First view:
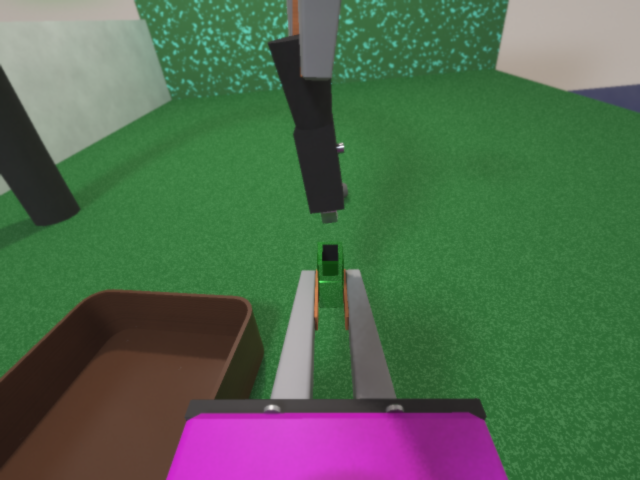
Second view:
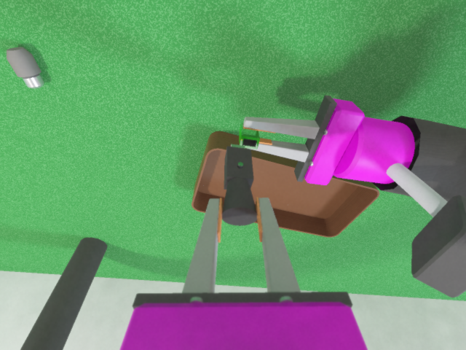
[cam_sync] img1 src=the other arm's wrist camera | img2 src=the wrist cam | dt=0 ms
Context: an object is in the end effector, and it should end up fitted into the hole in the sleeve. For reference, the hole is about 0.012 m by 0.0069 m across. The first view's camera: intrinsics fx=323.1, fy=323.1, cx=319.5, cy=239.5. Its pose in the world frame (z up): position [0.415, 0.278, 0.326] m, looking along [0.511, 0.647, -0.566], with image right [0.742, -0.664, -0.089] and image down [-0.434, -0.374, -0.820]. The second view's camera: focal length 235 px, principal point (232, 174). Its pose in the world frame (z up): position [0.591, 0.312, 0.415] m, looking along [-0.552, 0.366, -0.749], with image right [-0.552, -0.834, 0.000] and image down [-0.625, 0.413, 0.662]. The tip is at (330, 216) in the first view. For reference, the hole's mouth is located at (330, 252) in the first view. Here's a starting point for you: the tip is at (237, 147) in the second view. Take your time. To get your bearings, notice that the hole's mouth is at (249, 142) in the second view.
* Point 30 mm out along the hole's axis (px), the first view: (328, 188)
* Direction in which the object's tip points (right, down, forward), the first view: [0.17, 0.80, 0.58]
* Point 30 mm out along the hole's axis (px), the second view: (251, 162)
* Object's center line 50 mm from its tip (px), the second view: (238, 194)
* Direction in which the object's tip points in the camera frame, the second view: [-0.01, -0.72, 0.70]
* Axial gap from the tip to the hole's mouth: 11.6 mm
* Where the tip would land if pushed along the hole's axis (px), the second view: (237, 140)
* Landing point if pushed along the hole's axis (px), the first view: (330, 238)
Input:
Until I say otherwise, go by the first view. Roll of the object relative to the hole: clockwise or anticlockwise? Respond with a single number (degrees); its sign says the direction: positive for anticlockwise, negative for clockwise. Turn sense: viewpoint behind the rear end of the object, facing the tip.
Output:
-1
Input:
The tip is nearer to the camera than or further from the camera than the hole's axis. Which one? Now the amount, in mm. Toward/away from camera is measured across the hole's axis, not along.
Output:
Further, 11.1 mm
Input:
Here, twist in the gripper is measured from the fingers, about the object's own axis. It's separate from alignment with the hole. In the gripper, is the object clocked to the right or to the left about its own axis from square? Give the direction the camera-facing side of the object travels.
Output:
Left
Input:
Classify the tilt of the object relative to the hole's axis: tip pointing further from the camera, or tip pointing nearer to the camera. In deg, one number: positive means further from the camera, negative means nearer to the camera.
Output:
2
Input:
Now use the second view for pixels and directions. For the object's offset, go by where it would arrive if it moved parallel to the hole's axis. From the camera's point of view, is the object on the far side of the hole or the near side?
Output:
The near side
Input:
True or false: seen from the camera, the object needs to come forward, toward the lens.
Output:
False
